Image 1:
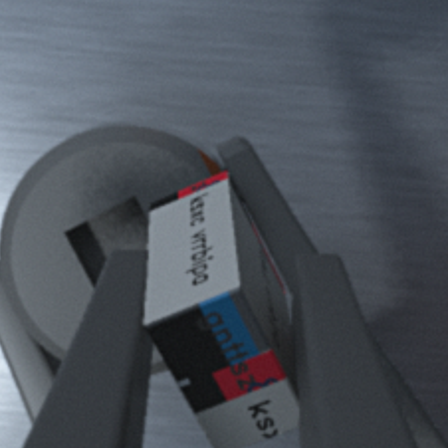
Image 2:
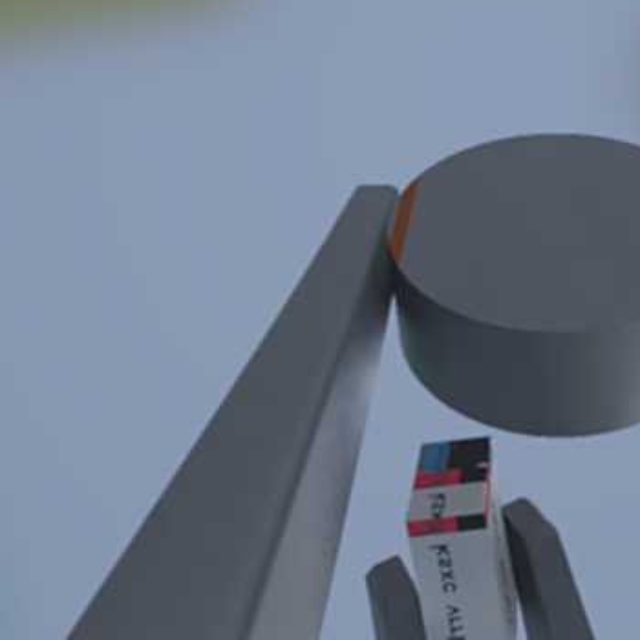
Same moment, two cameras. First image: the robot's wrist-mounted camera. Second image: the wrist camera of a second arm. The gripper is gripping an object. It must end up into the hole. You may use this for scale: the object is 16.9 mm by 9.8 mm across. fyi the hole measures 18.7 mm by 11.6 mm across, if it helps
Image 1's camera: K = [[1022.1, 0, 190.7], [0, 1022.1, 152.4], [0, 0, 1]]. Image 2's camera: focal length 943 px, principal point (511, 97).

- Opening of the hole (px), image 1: (129, 271)
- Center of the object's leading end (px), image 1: (218, 244)
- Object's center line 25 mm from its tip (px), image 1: (227, 364)
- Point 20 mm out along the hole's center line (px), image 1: (120, 303)
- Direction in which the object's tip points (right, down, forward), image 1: [-0.01, -0.38, 0.92]
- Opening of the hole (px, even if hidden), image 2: (560, 341)
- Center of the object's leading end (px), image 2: (450, 474)
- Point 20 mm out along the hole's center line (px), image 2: (561, 463)
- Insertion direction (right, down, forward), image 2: [-0.03, -0.89, -0.46]
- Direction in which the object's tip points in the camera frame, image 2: [-0.14, -0.97, -0.19]
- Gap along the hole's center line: 24.2 mm
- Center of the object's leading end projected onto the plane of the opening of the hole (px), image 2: (438, 331)
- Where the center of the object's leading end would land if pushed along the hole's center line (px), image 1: (213, 215)
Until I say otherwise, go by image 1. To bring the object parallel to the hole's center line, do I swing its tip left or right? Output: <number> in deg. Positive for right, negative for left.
0.8
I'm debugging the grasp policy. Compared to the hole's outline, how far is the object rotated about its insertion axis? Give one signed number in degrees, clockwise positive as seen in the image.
2.4°
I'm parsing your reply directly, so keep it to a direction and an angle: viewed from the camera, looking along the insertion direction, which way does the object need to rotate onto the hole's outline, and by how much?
counterclockwise 2.4°
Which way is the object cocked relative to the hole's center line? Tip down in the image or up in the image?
Up
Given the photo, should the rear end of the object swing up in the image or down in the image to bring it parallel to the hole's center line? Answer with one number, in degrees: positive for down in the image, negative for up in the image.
-17.8
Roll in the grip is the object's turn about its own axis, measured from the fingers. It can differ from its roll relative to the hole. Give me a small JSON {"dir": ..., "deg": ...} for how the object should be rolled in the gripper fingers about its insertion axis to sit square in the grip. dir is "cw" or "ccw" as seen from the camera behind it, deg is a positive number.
{"dir": "cw", "deg": 25.1}
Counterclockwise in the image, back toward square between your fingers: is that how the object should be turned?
No
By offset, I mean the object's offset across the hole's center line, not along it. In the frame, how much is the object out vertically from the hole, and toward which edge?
8.1 mm, toward the top edge
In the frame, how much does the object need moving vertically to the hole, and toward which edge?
8.1 mm, toward the bottom edge
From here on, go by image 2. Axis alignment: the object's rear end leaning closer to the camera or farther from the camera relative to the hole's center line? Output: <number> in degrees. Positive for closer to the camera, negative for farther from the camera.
16.8
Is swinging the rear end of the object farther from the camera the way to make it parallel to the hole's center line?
Yes
